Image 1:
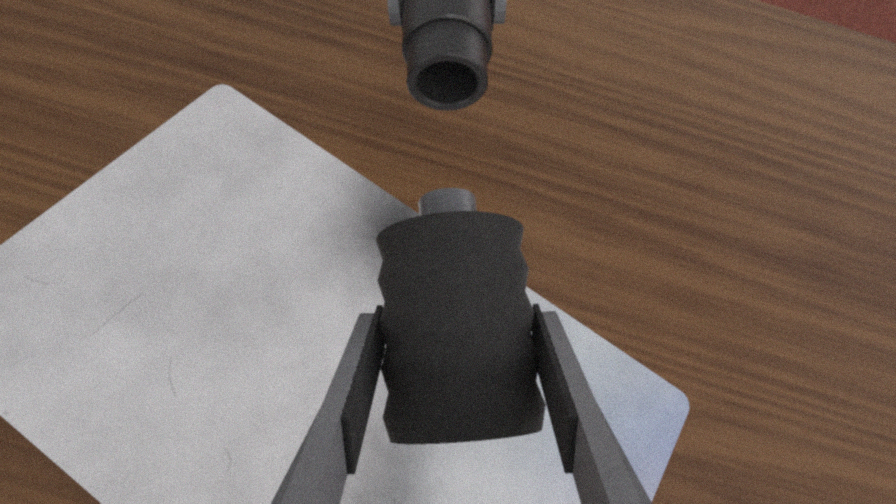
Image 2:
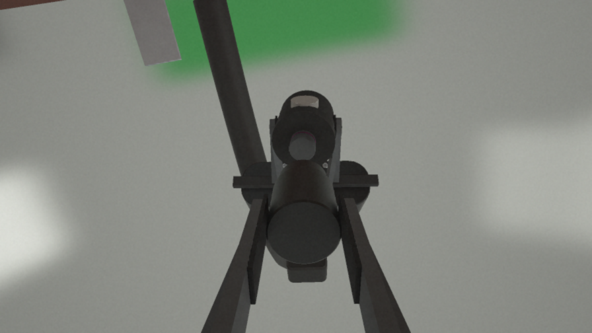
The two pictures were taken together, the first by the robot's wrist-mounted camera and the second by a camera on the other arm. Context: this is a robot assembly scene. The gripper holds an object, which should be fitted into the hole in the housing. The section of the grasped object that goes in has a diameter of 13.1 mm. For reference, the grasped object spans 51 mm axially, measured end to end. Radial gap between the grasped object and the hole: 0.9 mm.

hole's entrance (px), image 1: (447, 85)
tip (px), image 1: (446, 199)
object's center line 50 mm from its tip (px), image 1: (465, 429)
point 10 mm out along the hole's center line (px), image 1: (447, 118)
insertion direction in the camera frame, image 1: [0.00, -0.92, 0.39]
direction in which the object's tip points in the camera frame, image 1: [-0.08, -0.96, 0.28]
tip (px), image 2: (302, 150)
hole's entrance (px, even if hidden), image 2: (303, 182)
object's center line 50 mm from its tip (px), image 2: (307, 114)
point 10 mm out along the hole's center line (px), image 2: (302, 172)
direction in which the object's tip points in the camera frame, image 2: [-0.08, 0.49, -0.87]
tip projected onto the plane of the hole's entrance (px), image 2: (302, 174)
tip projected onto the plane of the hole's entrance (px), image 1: (446, 94)
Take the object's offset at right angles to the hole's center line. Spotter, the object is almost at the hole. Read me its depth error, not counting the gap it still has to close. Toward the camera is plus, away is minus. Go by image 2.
+3.3 mm
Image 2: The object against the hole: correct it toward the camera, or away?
away
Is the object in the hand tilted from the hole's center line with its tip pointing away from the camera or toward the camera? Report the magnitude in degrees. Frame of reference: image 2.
away, 7°
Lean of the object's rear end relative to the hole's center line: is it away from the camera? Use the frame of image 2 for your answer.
no
